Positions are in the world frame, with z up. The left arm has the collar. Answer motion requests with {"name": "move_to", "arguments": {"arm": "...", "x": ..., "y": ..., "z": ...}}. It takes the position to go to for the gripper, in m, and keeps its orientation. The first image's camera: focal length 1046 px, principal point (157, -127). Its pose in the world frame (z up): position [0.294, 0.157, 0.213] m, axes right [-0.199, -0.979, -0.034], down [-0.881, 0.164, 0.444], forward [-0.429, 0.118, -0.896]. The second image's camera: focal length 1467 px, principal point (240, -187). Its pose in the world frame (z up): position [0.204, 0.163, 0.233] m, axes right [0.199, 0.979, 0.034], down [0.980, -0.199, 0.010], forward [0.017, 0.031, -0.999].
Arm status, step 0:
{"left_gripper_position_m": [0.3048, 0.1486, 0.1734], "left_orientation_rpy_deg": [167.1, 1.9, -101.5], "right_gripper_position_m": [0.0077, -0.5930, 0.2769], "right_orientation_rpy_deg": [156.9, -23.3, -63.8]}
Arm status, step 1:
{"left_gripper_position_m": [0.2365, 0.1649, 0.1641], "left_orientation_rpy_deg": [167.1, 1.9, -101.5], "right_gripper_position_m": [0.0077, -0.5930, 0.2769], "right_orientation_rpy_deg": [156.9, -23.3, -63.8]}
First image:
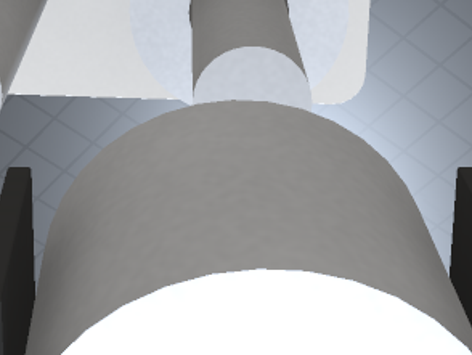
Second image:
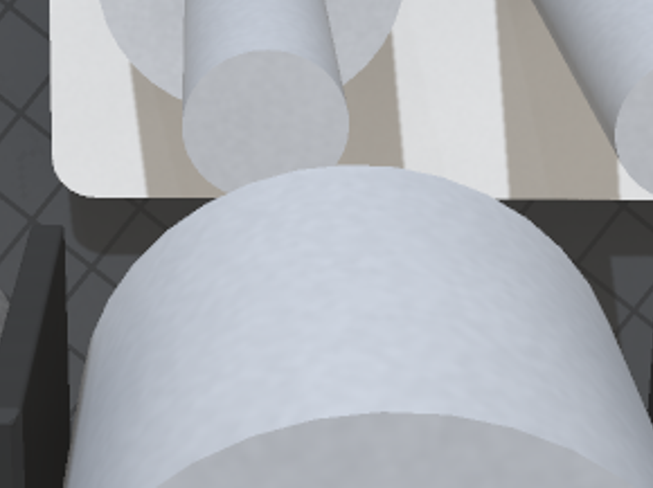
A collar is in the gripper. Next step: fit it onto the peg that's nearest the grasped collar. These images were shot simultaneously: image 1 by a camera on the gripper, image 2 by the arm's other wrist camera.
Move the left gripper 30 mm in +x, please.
{"name": "move_to", "arguments": {"arm": "left", "x": 0.2665, "y": 0.1649, "z": 0.1641}}
